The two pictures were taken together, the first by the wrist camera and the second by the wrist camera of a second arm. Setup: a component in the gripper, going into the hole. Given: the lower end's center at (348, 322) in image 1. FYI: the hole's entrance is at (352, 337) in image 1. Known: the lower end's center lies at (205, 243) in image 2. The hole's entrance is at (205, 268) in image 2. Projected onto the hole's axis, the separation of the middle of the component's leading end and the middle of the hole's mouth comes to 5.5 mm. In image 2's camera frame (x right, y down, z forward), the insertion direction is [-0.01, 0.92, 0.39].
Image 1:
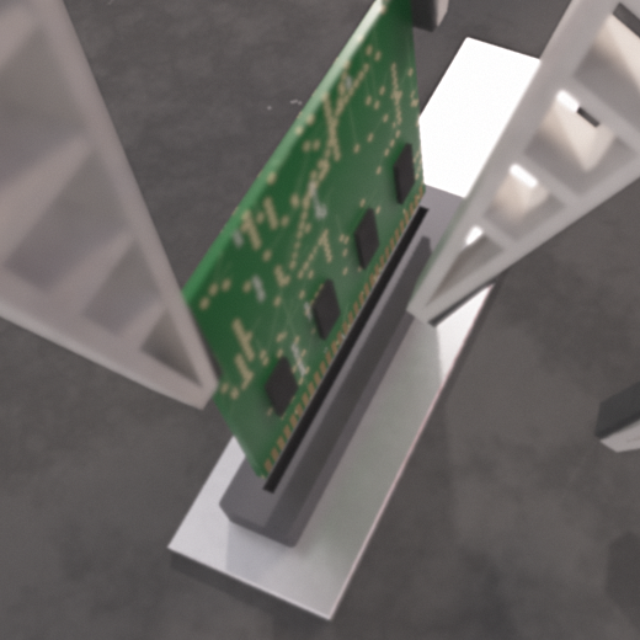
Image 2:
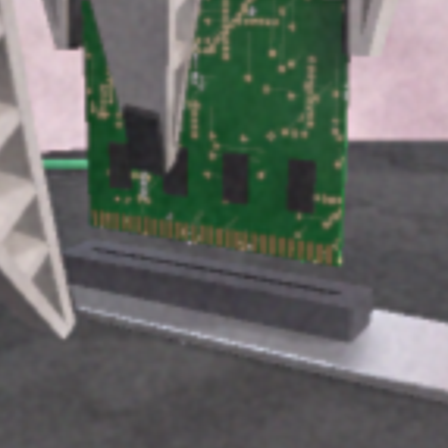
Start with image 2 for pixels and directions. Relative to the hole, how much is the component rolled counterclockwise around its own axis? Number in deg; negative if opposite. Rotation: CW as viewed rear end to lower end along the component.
0.0
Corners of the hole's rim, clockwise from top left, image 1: (418, 207), (428, 210), (275, 491), (263, 486)
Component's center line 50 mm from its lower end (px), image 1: (301, 127)
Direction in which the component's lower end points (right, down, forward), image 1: [0.00, 0.51, 0.86]
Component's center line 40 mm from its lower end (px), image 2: (204, 49)
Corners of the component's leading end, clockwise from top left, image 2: (93, 227), (97, 225), (336, 264), (333, 266)
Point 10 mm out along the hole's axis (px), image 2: (204, 222)
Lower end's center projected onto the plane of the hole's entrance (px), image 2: (205, 268)
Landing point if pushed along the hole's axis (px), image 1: (352, 337)
